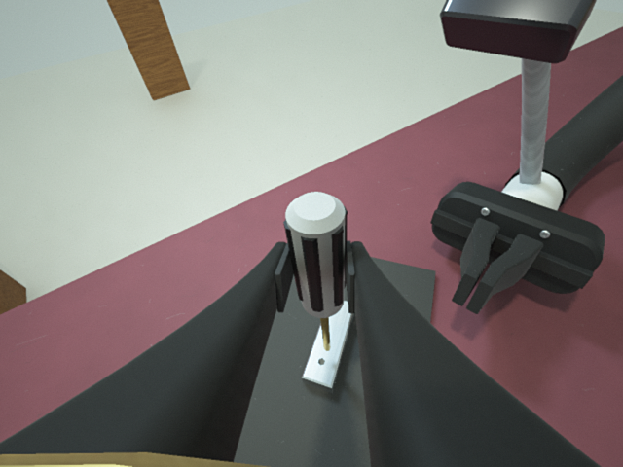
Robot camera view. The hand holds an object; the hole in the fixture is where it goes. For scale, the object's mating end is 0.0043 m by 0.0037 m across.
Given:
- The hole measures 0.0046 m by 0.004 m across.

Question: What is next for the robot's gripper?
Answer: Shift the object 0.43 cm to the left and 0.29 cm nearer to the camera. Then push it straight in.
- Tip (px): x=327, y=348
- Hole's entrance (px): x=321, y=361
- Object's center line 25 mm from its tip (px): x=325, y=329
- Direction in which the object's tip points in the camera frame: [0.08, 0.68, 0.73]
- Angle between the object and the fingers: 61.7°
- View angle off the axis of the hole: 19.8°
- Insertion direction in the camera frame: [0.08, 0.67, 0.74]
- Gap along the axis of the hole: 1.18 cm
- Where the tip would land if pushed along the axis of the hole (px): x=327, y=355
